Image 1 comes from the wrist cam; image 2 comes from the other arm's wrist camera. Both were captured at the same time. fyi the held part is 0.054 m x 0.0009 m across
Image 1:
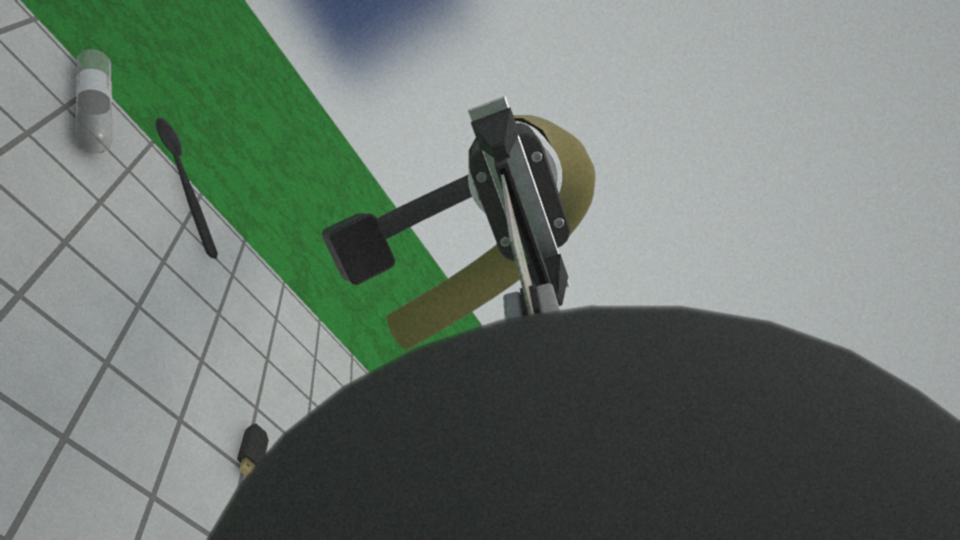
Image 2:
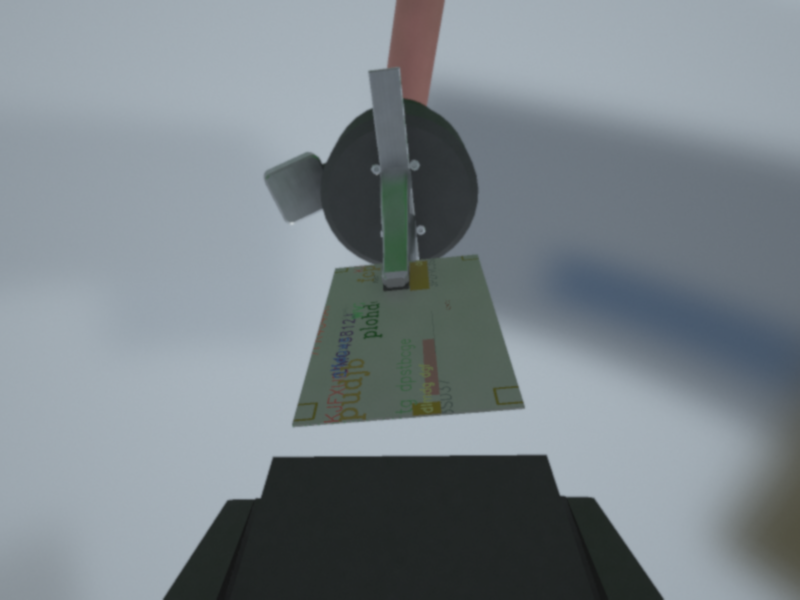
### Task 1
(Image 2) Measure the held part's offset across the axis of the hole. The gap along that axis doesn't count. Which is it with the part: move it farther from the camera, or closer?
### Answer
Move it farther from the camera, 2.8 mm.
